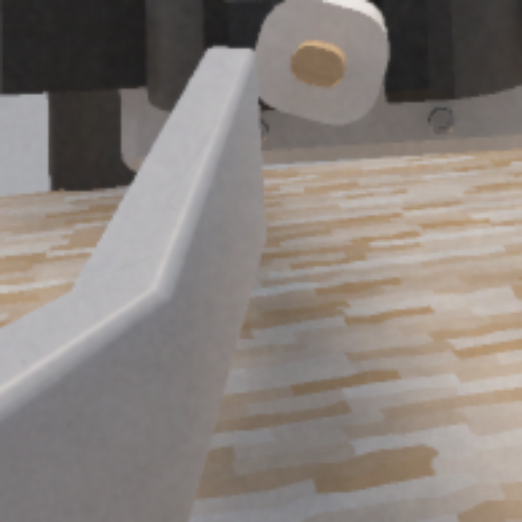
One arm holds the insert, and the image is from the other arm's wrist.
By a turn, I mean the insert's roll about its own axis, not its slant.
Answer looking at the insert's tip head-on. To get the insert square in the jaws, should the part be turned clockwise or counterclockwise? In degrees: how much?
Counterclockwise, 18.6 deg
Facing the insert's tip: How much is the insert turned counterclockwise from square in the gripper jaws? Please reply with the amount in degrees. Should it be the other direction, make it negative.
-18.6
